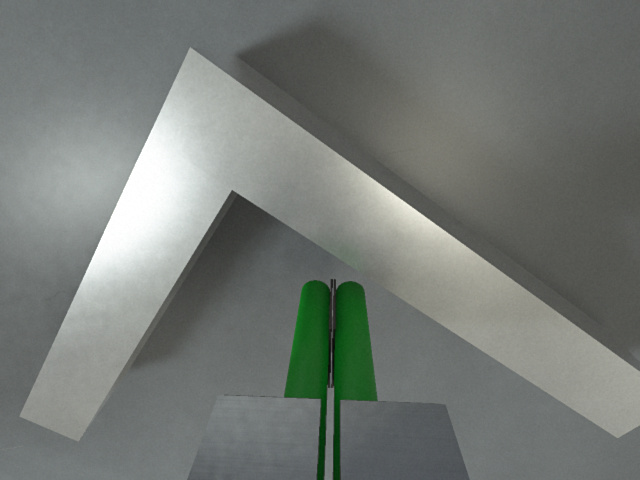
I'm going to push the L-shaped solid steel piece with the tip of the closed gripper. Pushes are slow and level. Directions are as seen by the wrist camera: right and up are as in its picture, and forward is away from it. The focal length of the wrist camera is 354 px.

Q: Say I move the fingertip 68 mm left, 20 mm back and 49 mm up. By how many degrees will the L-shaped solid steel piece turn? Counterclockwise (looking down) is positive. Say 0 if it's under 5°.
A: 0

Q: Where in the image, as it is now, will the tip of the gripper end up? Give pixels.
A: (62, 124)

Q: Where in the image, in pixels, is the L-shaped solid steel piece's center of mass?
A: (304, 272)

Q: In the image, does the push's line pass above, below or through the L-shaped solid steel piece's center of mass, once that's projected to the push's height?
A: Through it
